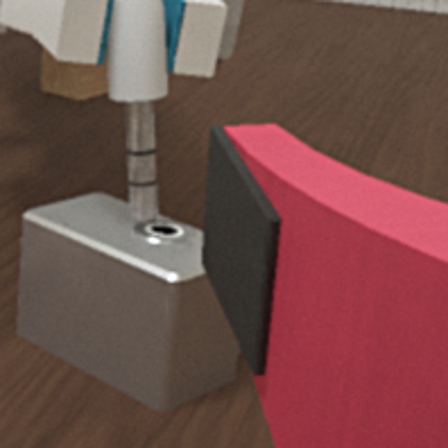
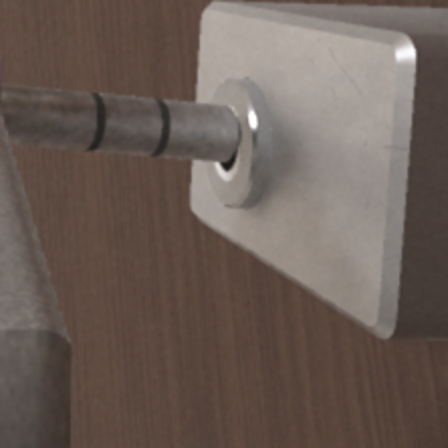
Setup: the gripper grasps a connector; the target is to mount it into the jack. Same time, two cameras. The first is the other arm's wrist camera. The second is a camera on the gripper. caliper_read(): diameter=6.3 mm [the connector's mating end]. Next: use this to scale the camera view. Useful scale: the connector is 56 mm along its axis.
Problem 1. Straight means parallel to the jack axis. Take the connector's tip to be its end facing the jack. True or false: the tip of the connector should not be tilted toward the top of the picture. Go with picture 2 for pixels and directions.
False
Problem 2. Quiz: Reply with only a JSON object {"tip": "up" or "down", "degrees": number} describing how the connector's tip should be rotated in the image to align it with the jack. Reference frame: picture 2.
{"tip": "up", "degrees": 3}
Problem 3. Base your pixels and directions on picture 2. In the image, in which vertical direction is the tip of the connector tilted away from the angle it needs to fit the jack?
Down
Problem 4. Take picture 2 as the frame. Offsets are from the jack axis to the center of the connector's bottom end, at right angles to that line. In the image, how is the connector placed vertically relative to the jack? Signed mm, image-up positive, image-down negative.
+1 mm
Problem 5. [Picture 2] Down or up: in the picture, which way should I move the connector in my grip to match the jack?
down
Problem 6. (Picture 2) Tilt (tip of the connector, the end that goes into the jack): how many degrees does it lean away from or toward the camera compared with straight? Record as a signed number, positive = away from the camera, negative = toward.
7°
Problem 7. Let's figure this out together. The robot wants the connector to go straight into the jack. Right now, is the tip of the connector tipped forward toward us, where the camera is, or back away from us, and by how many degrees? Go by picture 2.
Back away from us, 7 degrees.
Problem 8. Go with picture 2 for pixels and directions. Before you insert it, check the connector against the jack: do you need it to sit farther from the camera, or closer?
Farther
